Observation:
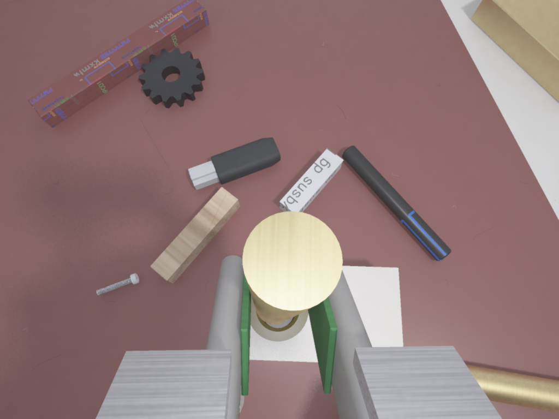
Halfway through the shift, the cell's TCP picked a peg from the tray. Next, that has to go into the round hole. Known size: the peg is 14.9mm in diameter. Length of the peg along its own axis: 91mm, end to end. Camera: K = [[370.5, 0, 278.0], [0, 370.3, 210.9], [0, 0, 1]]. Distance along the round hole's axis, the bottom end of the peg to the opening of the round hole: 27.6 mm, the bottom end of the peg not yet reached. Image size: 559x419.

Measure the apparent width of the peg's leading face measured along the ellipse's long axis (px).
40 px
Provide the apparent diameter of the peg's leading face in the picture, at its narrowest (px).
39 px
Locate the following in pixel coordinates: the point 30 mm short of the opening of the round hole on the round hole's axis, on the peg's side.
(277, 305)
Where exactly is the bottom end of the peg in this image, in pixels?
(274, 304)
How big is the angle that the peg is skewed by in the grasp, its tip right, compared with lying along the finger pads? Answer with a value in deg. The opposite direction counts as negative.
1
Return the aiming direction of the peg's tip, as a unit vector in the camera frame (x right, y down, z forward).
[-0.04, 0.31, 0.95]
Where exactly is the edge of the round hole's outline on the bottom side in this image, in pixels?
(277, 328)
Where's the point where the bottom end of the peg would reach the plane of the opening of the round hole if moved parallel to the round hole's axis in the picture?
(275, 307)
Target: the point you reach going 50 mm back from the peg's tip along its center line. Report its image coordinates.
(280, 289)
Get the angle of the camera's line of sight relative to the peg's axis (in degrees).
4 deg
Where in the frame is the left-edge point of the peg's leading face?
(255, 304)
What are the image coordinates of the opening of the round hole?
(277, 308)
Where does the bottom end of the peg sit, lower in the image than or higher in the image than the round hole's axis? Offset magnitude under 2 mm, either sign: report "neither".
neither
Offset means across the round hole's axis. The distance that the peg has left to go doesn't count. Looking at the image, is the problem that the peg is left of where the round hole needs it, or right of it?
It's left of it.
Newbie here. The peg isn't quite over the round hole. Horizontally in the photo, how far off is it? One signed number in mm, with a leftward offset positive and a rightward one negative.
+1.1 mm
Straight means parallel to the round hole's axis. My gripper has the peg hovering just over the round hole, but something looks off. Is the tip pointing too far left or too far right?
Too far left.
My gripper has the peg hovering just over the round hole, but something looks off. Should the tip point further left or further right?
Further right.
